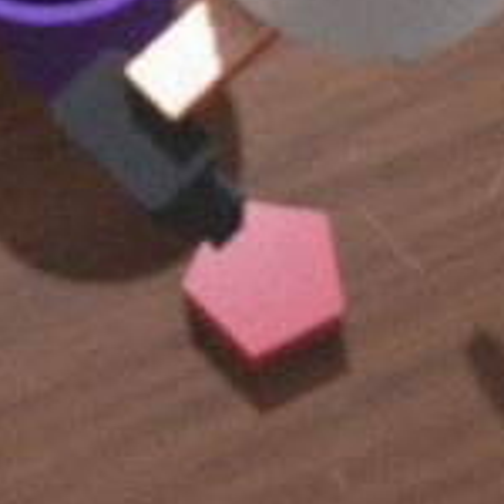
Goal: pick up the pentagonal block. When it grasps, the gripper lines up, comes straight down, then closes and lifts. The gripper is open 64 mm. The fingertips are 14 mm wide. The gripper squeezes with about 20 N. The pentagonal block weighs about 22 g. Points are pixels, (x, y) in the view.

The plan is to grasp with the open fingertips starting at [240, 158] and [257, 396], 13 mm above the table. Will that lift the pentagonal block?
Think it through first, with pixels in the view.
Way in: clear.
The fingers overlap it by 9 mm from their tips.
Width at the pads: 40 mm
Once gripped, the pads press on it head-on.
Weight: about 22 g
Center of mass: [264, 281], 4 mm horizontally from the middle of where it's gripped
The pads can hold that.
Answer: Yes.
